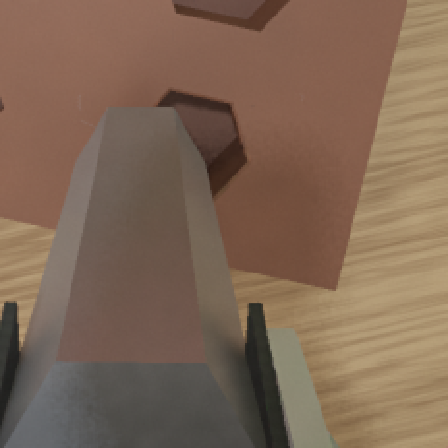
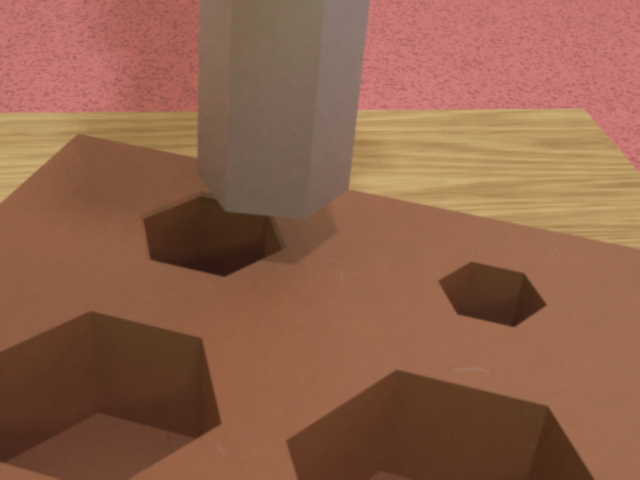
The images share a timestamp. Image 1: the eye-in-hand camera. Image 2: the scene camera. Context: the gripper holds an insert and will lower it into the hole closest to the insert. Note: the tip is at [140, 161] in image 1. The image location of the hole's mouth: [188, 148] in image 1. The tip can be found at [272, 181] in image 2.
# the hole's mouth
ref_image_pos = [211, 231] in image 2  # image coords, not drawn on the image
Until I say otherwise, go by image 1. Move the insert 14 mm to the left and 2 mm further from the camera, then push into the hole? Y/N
No. That move goes the wrong way. Turn the insert 12° clockwise, as seen from its back end. Shift the insert 14 mm to the right and 2 mm further from the camera. Then push it straight in.
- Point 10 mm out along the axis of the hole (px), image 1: [190, 158]
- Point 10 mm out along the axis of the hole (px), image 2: [212, 194]
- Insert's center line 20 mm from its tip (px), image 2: [277, 99]
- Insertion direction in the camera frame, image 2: [-0.07, 0.83, 0.55]
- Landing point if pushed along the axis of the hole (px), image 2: [269, 238]
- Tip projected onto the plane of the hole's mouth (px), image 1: [140, 145]

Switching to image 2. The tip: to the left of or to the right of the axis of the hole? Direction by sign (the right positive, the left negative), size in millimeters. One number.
14
